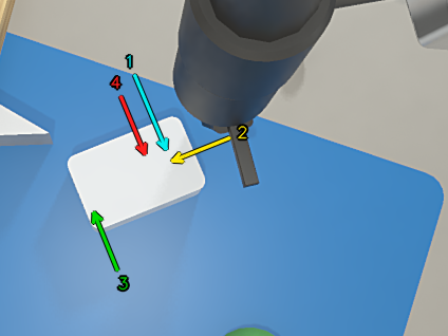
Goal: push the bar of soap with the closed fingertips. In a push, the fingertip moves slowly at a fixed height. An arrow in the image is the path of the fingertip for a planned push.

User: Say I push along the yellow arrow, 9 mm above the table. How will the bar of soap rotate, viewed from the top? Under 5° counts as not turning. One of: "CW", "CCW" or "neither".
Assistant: neither

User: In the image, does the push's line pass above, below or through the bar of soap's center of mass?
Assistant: Through it

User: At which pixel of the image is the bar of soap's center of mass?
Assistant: (135, 175)

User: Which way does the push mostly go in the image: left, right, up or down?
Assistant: left

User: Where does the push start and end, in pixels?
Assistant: From (229, 138) to (173, 160)
